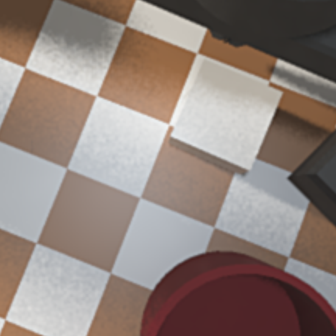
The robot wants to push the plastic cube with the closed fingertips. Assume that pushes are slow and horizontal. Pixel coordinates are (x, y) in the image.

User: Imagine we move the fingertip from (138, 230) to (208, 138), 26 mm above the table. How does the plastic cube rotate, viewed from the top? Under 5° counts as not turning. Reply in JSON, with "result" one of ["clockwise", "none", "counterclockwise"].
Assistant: {"result": "none"}
